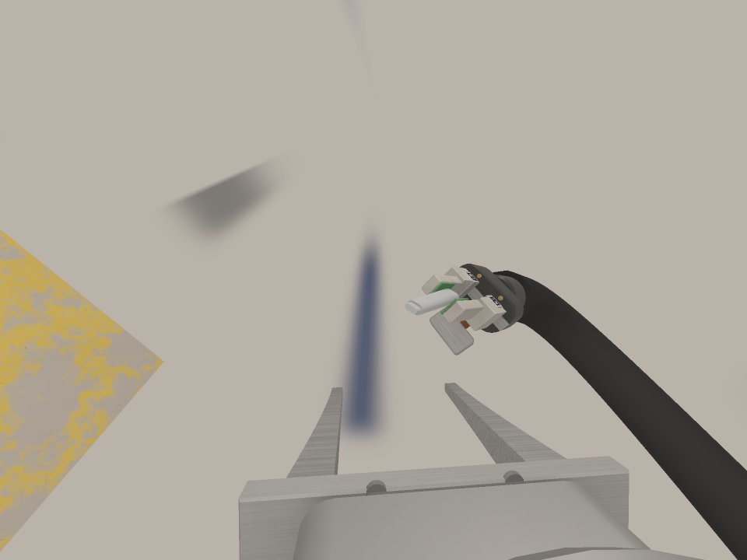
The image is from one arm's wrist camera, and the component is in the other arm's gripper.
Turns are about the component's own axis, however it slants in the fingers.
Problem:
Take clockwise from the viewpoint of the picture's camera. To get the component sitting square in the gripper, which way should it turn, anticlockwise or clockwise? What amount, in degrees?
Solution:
Clockwise, 19 degrees
